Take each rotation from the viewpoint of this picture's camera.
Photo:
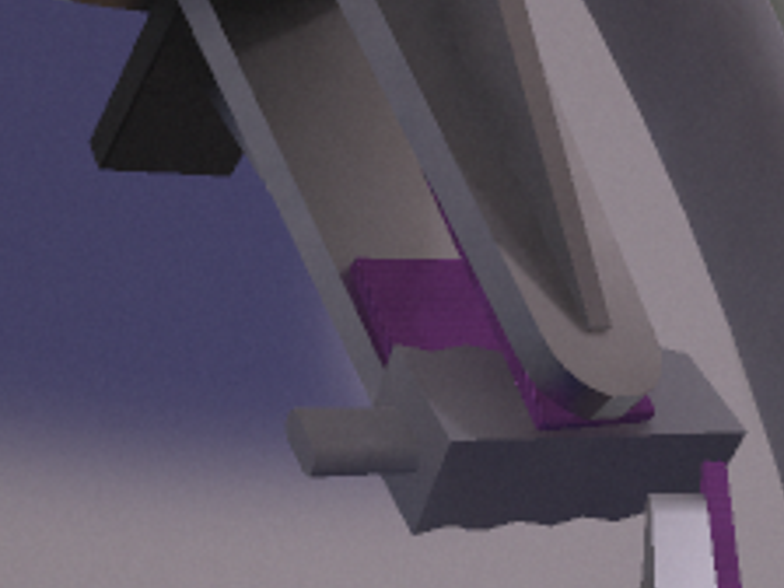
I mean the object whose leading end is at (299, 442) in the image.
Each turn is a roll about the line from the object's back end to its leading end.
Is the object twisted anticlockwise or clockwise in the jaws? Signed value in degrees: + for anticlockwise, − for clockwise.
18

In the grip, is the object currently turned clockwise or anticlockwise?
Anticlockwise
